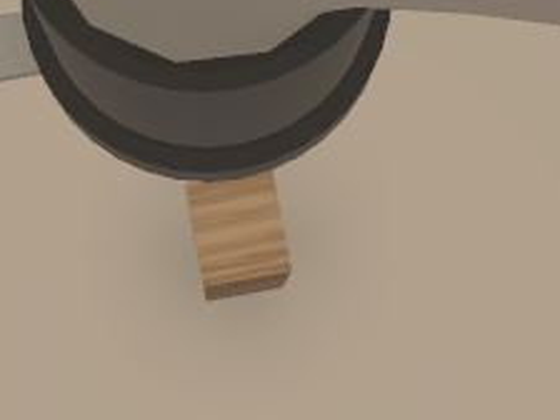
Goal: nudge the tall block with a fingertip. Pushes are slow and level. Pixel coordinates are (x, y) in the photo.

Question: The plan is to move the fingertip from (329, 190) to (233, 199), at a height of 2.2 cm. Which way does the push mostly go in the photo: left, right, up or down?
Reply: left

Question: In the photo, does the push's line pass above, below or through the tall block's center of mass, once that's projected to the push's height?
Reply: Above it

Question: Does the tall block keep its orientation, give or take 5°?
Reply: No
